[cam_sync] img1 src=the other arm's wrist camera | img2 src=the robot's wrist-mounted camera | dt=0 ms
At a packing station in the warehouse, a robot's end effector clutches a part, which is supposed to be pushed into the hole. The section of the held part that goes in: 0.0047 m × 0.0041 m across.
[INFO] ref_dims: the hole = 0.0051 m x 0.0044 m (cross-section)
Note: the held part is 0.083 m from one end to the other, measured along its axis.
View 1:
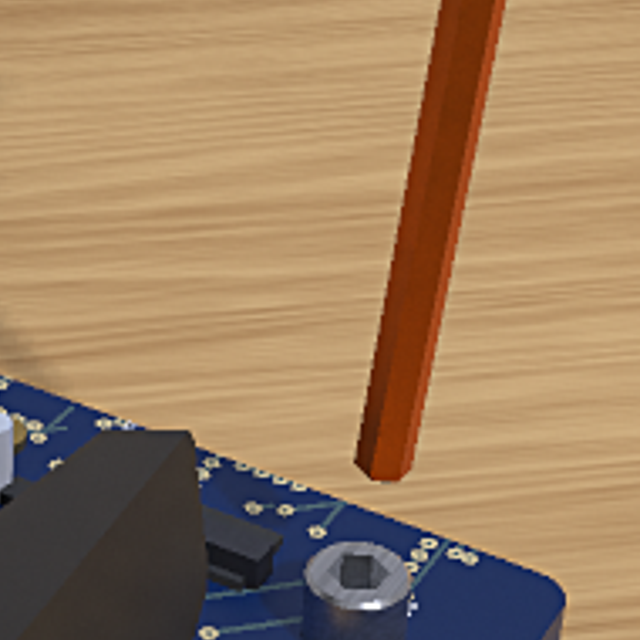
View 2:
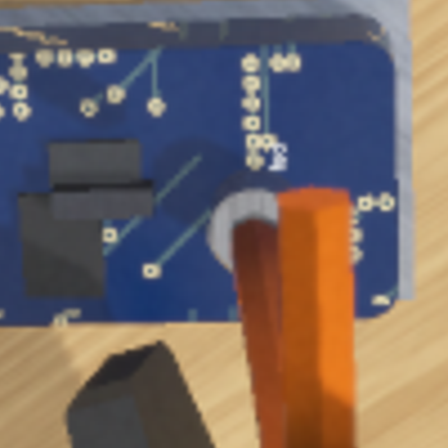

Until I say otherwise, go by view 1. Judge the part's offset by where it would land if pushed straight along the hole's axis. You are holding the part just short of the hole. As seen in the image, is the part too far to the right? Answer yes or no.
Yes

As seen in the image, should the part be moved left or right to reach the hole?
Left

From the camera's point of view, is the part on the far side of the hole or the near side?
The far side

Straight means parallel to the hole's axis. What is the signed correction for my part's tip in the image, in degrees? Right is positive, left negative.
5°
